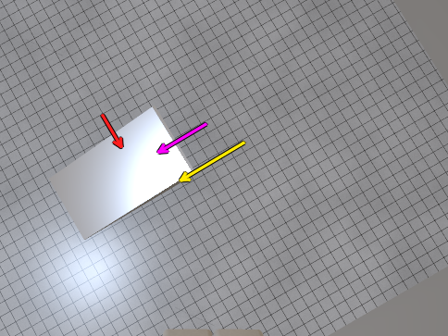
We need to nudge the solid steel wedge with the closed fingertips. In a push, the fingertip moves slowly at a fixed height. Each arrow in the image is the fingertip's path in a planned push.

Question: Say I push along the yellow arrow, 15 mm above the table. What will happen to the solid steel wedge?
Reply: It slides, and turns clockwise by about 20° (seen from above).
